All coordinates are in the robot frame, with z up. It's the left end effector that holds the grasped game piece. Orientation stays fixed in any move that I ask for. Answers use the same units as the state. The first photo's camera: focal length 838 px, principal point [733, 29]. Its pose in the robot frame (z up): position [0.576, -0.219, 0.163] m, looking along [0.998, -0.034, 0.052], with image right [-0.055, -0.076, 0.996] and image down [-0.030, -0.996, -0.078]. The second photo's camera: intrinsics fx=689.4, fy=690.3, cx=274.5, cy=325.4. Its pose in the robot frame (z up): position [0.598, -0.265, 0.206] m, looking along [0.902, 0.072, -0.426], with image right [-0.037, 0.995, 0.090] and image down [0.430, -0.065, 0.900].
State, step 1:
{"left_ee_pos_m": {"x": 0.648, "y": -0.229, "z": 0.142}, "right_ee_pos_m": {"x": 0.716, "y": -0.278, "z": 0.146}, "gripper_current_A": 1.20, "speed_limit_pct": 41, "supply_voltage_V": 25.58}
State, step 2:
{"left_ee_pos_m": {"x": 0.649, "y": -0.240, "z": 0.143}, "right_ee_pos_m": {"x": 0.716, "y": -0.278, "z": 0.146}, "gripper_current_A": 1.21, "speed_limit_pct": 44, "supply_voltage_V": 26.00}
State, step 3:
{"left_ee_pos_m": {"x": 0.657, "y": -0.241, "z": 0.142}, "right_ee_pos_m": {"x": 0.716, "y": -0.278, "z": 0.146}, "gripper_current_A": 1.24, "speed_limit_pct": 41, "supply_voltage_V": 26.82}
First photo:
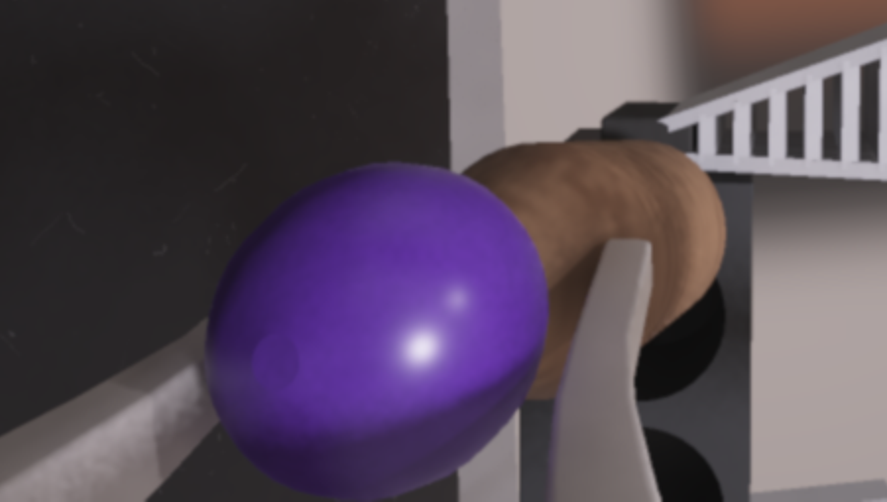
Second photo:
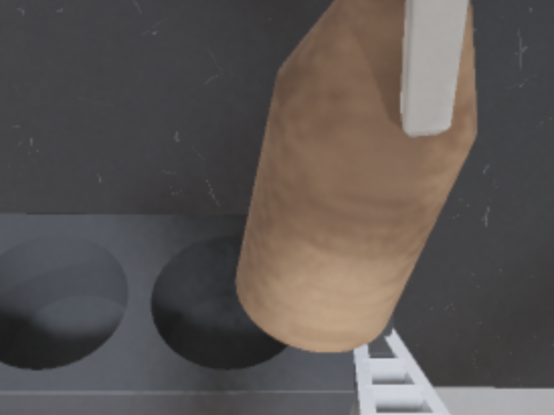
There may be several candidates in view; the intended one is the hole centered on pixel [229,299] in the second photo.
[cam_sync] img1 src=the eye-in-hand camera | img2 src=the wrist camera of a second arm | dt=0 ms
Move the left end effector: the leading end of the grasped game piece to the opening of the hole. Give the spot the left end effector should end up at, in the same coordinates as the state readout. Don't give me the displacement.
{"x": 0.660, "y": -0.255, "z": 0.141}

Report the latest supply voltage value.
26.82 V

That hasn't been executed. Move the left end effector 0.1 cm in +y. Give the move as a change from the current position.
{"x": 0.000, "y": 0.001, "z": 0.000}
